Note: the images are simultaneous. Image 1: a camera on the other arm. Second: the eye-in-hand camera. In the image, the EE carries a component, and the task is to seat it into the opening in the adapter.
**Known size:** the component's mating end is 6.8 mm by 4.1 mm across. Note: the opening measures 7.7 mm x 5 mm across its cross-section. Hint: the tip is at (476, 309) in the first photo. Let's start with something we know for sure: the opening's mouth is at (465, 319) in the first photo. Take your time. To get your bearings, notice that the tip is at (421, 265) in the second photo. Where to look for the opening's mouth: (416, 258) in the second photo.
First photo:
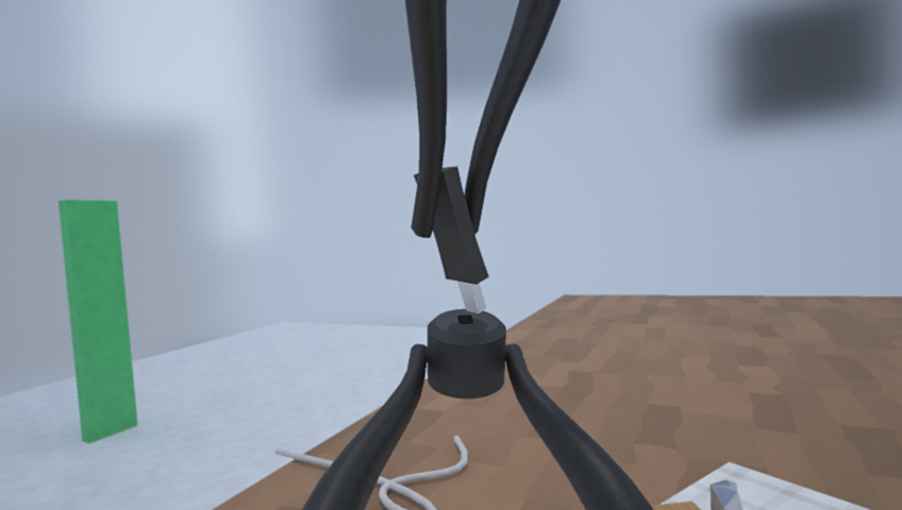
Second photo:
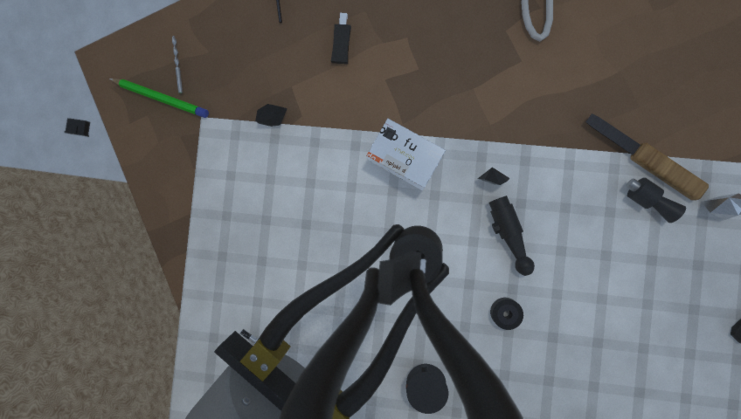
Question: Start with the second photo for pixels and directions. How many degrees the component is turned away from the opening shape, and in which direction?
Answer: 34° counterclockwise

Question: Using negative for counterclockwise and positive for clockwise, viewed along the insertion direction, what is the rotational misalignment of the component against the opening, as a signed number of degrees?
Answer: -34°

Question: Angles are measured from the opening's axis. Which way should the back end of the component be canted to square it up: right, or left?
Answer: It should be canted right.

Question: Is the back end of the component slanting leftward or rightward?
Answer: It slants leftward.

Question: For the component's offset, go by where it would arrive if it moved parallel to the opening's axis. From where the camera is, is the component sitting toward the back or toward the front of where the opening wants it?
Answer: back

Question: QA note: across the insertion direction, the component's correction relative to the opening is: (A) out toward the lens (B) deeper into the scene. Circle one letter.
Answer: A

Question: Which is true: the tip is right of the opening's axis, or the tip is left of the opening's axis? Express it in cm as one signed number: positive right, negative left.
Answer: 0.3

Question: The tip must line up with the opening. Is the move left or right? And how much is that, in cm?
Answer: 0.3 cm left

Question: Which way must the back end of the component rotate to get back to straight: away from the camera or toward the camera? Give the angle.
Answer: Away from the camera, 7°
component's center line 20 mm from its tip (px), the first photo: (459, 254)
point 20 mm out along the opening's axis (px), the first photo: (466, 261)
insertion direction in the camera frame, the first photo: [0.00, 0.96, 0.27]
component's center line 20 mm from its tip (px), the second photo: (408, 272)
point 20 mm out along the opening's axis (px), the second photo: (413, 272)
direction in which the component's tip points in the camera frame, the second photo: [0.40, -0.01, 0.92]
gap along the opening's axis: 0.4 cm
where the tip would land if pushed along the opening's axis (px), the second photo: (421, 263)
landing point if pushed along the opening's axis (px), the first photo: (476, 319)

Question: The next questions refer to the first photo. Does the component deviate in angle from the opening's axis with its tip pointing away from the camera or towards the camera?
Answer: away

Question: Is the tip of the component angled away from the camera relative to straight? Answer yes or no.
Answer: yes
